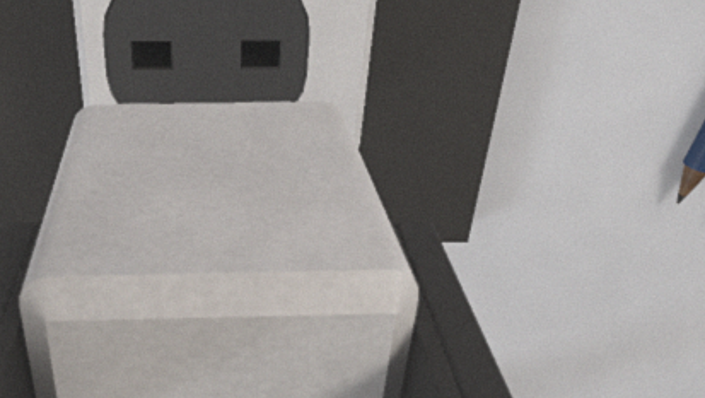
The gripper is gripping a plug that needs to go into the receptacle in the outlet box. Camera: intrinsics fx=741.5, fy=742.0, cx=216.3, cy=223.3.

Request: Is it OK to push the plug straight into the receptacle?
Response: Yes. It's lined up and straight, so push it straight in.
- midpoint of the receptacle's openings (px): [206, 55]
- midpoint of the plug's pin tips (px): [206, 111]
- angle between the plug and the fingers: 2.0 deg
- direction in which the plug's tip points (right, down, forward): [-0.04, -0.53, 0.85]
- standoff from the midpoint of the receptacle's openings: 28 mm
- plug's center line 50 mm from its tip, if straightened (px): [206, 292]
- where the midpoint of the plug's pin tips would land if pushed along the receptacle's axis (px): [206, 55]
